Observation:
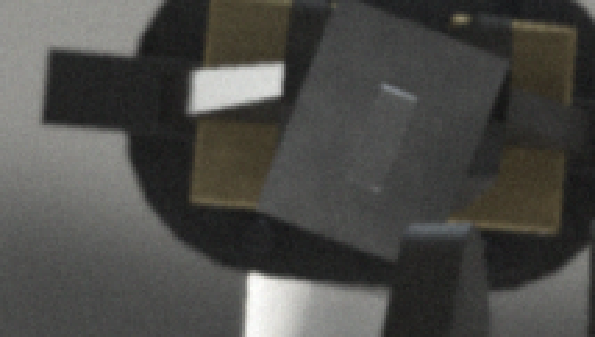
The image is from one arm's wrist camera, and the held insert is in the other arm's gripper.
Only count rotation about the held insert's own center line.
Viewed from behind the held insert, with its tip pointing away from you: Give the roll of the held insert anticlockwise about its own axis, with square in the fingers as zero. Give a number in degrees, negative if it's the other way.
16
